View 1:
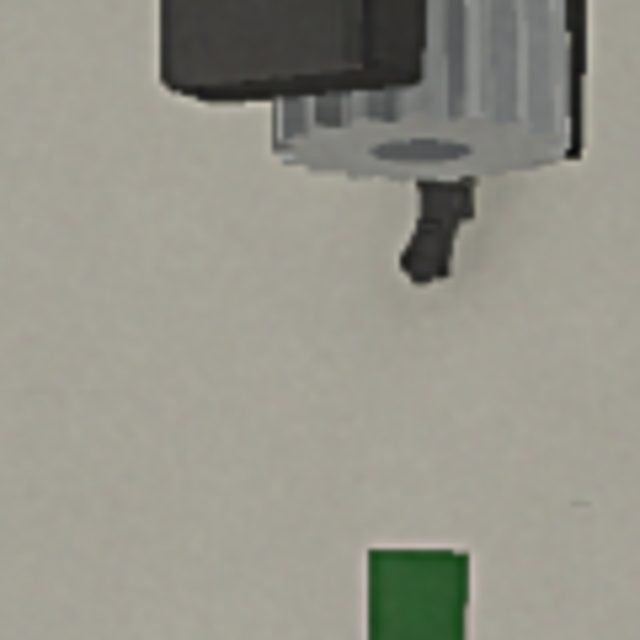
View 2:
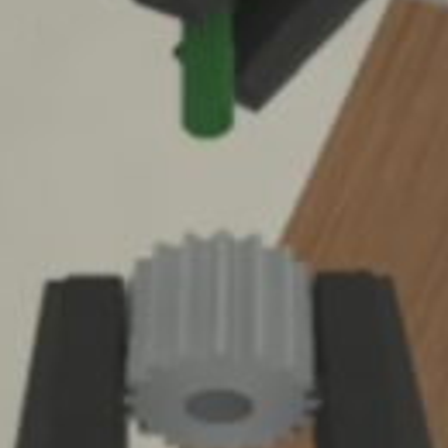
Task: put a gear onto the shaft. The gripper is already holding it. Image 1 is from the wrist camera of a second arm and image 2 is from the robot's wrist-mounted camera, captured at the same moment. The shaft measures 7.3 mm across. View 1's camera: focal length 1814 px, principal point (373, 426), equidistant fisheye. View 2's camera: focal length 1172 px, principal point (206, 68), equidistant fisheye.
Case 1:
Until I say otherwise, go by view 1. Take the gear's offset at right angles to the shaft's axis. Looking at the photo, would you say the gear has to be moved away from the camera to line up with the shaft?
Yes

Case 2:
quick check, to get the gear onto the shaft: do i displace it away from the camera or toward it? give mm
away from the camera, 1.5 mm

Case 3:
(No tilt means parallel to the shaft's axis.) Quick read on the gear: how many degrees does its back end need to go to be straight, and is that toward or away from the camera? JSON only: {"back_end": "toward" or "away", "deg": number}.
{"back_end": "toward", "deg": 2}

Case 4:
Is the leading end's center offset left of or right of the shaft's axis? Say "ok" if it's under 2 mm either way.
ok

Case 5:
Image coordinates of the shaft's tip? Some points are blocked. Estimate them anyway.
(418, 551)

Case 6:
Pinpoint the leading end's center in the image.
(420, 151)

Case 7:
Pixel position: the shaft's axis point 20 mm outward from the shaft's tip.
(422, 278)

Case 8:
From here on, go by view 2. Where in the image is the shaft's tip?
(207, 120)

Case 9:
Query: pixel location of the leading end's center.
(221, 287)

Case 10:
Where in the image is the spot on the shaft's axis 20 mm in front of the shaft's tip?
(208, 231)

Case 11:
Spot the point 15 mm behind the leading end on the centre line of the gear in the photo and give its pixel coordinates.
(219, 397)

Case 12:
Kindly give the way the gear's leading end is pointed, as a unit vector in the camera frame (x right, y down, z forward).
[0.02, -0.68, 0.73]

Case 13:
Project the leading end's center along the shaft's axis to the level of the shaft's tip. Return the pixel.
(217, 117)

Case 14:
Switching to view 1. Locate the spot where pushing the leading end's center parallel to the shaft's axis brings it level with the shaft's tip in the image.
(415, 551)
